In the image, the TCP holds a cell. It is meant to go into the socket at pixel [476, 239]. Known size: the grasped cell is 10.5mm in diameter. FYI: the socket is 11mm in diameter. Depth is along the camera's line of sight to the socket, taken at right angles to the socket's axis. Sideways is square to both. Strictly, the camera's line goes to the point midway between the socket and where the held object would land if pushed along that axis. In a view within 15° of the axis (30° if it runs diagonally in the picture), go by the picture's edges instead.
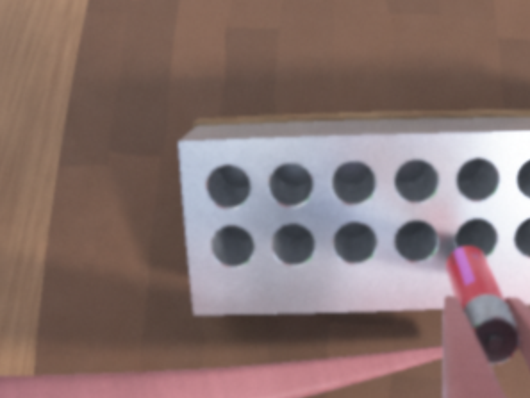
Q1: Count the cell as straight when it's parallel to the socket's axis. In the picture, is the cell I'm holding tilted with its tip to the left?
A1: No
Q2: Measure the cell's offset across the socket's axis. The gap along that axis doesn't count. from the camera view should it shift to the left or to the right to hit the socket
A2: to the right
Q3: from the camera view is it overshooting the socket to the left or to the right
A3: to the left
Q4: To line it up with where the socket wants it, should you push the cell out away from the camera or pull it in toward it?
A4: Pull in
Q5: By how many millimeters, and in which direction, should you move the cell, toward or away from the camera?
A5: 2 mm toward the camera
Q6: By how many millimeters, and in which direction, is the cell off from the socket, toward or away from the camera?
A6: 2 mm away from the camera
